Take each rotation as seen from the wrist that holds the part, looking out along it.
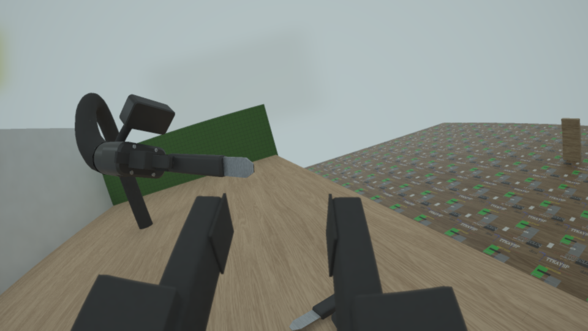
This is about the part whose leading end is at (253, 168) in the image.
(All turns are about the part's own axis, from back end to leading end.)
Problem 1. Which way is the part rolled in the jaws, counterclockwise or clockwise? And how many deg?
14.8° clockwise
